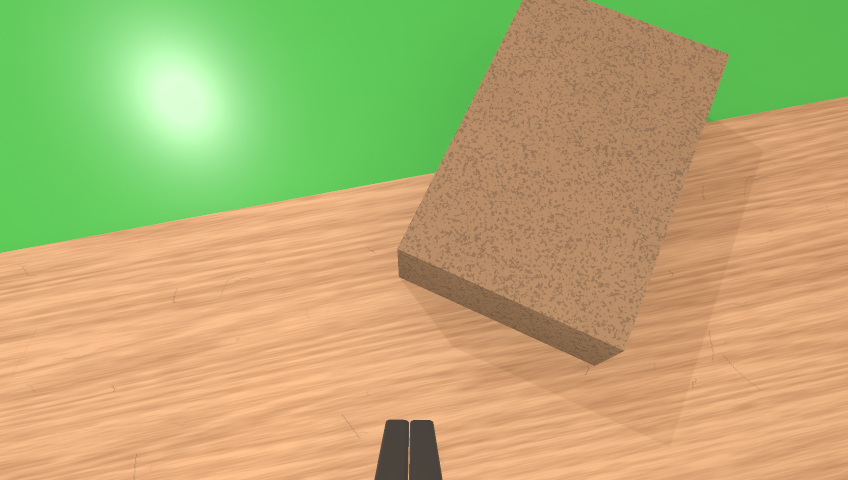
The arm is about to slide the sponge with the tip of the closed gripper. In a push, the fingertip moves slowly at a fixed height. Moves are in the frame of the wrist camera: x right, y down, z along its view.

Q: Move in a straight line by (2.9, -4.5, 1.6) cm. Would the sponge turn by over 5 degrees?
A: No
